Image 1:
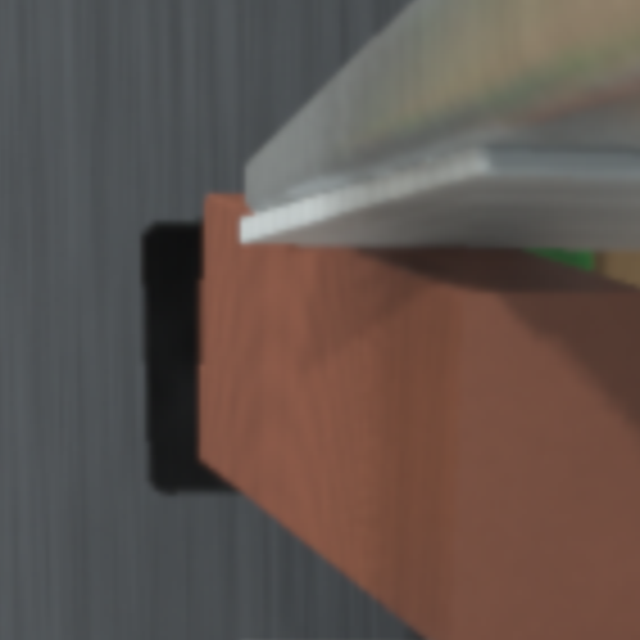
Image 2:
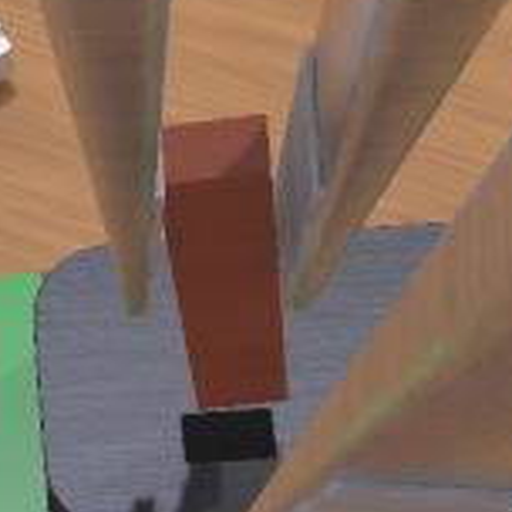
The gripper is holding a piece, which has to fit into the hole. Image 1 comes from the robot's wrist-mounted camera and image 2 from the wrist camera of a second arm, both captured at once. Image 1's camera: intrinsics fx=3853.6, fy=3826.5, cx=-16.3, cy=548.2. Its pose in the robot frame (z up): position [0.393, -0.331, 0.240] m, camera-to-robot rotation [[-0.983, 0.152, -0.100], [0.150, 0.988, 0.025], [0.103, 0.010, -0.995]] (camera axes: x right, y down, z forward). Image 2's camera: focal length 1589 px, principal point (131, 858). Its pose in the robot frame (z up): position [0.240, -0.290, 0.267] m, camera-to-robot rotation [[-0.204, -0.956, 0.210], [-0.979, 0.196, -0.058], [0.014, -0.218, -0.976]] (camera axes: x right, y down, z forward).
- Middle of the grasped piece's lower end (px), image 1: (277, 328)
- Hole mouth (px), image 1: (226, 356)
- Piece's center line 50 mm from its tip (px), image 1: (520, 458)
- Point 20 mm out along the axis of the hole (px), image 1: (292, 340)
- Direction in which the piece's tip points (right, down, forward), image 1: [-0.11, -0.16, 0.98]
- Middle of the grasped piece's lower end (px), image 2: (241, 382)
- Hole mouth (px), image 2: (228, 435)
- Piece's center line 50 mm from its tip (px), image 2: (214, 180)
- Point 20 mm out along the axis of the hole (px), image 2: (238, 372)
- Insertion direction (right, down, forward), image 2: [-0.01, 0.22, 0.98]
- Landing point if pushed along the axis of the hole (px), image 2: (232, 434)
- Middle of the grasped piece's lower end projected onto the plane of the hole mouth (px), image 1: (223, 342)
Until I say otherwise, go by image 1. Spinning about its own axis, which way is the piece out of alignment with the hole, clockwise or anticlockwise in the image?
It's out clockwise.
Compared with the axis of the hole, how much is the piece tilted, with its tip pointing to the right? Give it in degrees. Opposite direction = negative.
-0.5
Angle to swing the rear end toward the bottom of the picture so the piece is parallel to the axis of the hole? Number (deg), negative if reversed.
-8.4
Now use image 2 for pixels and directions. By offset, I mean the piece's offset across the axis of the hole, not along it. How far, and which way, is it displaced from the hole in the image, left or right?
0.7 mm right
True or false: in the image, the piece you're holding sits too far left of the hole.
False
